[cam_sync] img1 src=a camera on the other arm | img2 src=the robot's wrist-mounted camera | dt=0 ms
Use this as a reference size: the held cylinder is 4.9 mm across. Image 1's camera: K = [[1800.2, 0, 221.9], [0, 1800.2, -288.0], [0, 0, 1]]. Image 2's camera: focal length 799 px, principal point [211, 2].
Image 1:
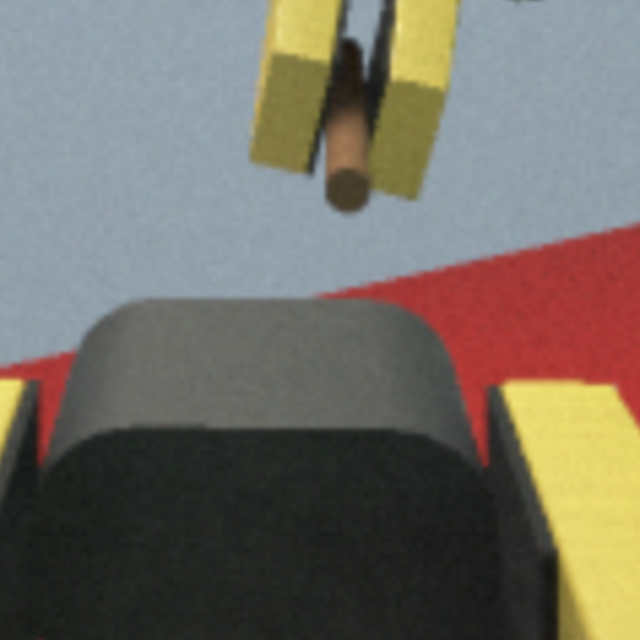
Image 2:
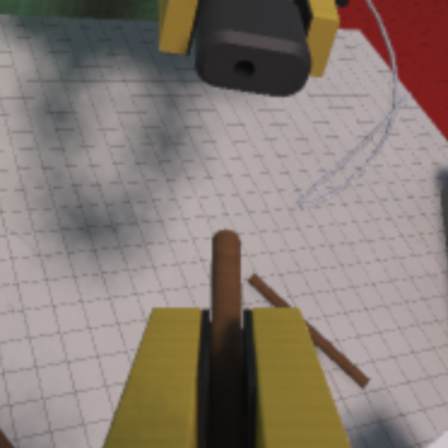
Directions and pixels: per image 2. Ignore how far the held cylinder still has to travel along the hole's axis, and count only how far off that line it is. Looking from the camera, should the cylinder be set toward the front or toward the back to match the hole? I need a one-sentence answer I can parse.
It should be set toward the back.
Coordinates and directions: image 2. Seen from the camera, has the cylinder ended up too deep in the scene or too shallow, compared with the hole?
Too shallow
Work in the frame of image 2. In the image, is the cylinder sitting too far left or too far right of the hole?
Left
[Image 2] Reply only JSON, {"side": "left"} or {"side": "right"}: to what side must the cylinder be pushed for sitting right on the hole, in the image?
{"side": "right"}
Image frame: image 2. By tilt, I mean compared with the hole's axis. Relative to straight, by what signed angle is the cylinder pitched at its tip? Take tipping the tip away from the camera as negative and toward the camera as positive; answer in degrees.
-3°
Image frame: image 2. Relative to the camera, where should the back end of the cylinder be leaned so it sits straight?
Away from the camera
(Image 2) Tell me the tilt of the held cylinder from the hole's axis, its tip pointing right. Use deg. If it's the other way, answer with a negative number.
+2
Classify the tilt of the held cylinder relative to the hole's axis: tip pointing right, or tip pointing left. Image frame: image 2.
right
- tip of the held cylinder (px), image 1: [347, 191]
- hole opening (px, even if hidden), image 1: [295, 406]
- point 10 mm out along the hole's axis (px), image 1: [292, 357]
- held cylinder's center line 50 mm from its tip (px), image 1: [346, 77]
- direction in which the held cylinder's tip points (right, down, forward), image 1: [-0.07, 0.04, -1.00]
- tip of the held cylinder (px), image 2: [226, 240]
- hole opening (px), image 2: [244, 69]
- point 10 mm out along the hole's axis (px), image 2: [246, 92]
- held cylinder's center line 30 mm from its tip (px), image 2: [226, 388]
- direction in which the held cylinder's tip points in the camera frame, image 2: [0.01, -0.41, 0.91]
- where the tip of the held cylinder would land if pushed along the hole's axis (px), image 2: [216, 64]
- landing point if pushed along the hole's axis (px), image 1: [386, 405]
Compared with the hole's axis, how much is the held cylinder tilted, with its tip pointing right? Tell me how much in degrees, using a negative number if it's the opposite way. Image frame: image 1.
-3
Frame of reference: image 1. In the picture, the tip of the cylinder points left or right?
left
